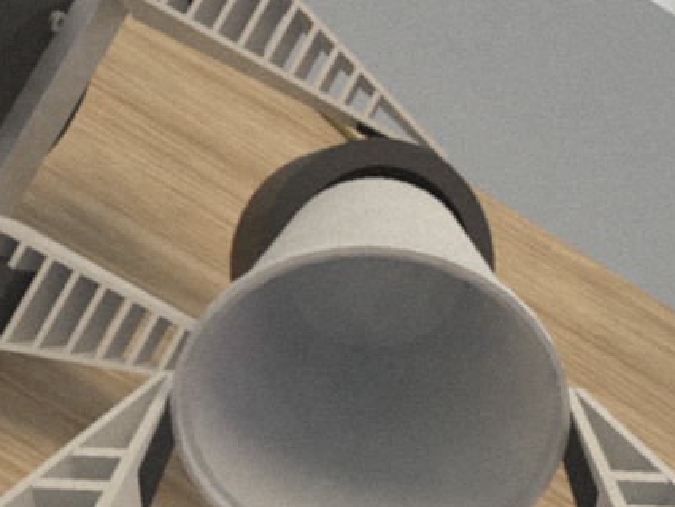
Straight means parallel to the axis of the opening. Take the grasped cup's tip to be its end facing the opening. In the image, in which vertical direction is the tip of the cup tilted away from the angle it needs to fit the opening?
Up
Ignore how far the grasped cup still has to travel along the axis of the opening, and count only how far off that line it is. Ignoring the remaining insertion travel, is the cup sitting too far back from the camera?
No.
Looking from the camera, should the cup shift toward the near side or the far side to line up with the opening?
Far side
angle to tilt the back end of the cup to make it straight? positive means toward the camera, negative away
-23°
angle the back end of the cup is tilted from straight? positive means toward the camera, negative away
+23°
